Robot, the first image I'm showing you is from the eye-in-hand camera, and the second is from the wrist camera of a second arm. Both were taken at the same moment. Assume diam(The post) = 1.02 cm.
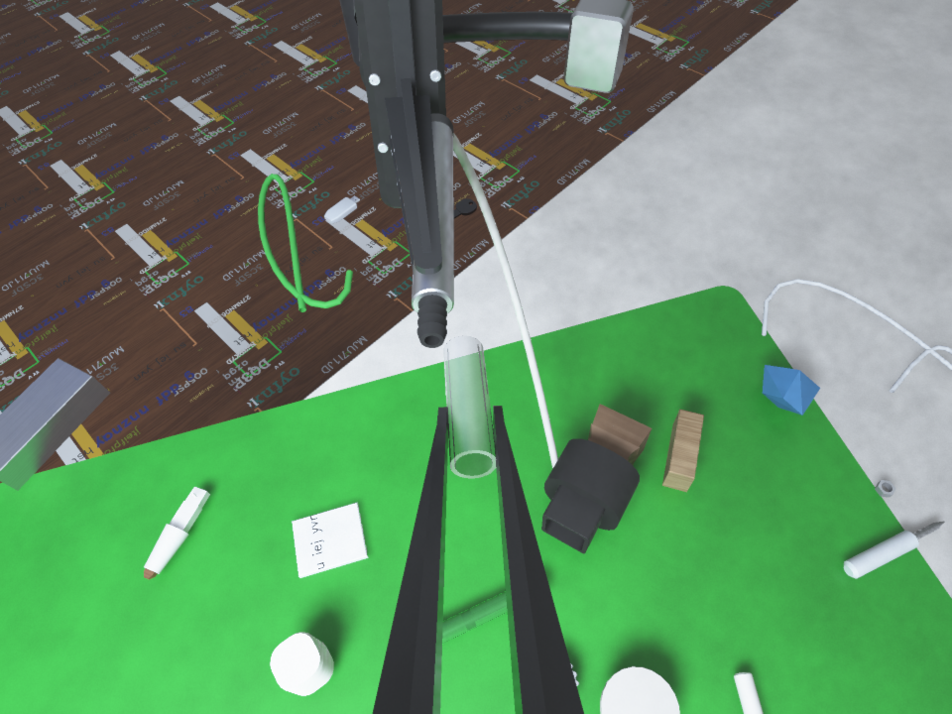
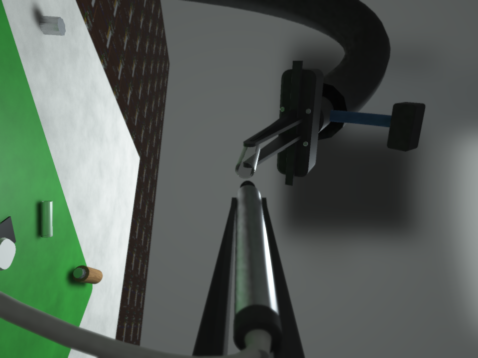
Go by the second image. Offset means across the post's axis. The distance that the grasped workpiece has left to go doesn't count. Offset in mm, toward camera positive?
10 mm
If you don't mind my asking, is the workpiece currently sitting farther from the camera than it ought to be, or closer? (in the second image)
closer
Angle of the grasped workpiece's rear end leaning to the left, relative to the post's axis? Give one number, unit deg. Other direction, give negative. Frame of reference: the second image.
-8
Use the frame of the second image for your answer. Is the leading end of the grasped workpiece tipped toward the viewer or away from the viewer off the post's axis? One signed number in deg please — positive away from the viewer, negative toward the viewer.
2
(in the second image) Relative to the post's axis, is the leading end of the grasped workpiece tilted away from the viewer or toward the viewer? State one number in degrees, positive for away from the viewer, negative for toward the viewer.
2
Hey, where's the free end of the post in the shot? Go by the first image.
[431, 340]
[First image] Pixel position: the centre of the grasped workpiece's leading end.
[463, 349]
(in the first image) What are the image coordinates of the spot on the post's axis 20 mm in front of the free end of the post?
[430, 390]
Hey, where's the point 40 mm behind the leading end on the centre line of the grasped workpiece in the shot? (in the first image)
[472, 447]
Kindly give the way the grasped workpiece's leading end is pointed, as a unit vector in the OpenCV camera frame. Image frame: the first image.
[-0.08, -0.70, 0.71]
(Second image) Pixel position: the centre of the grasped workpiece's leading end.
[244, 170]
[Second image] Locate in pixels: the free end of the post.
[247, 185]
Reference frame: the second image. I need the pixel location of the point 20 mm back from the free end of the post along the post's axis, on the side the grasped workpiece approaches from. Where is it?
[246, 175]
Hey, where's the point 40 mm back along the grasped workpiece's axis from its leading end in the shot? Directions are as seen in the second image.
[251, 150]
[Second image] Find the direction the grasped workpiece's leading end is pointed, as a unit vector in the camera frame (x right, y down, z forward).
[-0.14, 0.40, -0.90]
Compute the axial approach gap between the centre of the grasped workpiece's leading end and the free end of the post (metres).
0.003 m
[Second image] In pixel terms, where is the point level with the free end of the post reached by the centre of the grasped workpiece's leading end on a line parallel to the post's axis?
[245, 171]
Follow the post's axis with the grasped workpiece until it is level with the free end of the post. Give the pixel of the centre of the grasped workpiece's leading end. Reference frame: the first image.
[463, 343]
